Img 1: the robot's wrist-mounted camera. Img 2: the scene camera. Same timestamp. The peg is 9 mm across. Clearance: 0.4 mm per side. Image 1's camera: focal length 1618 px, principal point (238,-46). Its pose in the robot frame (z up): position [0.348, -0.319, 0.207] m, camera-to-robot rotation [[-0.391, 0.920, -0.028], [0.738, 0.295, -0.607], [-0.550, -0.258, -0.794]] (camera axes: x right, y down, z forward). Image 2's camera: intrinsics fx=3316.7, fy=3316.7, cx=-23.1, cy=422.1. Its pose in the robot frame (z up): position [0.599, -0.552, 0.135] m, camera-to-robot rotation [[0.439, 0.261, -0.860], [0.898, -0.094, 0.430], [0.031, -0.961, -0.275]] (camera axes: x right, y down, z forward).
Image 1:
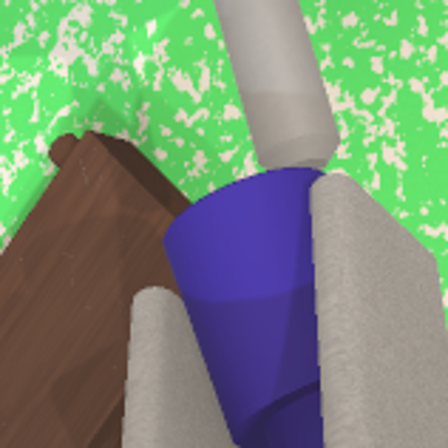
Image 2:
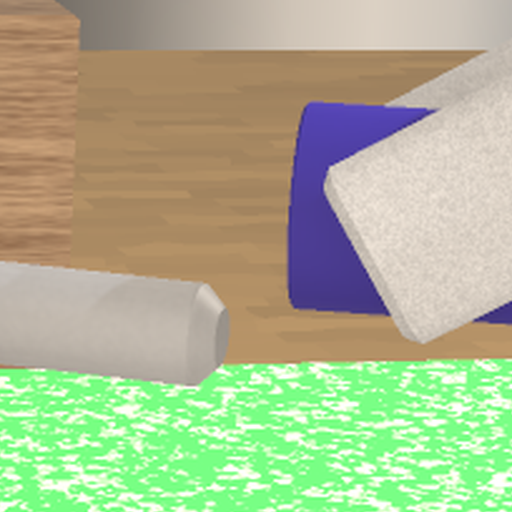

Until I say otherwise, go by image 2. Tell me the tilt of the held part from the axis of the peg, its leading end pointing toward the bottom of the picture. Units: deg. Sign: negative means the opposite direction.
2
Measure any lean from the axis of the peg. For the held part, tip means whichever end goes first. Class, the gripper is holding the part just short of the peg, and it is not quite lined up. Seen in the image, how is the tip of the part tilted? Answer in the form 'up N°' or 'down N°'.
down 2°
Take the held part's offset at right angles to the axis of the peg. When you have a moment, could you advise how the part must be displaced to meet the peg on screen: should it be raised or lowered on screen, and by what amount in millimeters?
Lowered, 12 mm
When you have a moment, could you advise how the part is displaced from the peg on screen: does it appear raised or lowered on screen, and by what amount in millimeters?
Raised, 12 mm
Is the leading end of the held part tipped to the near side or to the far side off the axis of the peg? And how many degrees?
7° to the near side
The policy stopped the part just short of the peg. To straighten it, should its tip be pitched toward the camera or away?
Its tip should be pitched away from the camera.
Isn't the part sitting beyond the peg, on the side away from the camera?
No
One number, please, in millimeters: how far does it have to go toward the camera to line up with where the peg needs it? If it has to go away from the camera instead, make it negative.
-4 mm
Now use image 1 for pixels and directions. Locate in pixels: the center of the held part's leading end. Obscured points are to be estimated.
(248,212)
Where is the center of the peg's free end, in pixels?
(304,168)
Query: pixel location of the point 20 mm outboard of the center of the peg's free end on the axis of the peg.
(358,354)
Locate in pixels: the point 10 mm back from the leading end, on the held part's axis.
(284,306)
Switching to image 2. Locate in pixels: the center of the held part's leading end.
(299,205)
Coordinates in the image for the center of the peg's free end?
(222,337)
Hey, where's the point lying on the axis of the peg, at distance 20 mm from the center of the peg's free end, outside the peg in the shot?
(452,363)
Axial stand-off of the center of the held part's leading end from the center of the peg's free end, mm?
6 mm
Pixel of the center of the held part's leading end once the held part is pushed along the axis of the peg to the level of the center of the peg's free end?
(227,198)
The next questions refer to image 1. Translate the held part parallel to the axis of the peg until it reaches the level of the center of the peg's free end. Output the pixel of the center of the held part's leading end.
(232,152)
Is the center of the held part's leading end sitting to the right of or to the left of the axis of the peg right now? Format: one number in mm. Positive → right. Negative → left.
-7
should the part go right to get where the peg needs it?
yes
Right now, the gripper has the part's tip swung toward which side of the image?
Left
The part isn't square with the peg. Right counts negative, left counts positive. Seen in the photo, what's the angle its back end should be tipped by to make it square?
6°
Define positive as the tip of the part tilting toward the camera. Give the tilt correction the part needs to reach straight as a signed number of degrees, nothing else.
4
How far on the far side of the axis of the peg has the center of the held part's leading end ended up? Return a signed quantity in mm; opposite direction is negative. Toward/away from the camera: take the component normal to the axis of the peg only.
-11
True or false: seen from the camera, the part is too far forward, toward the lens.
True
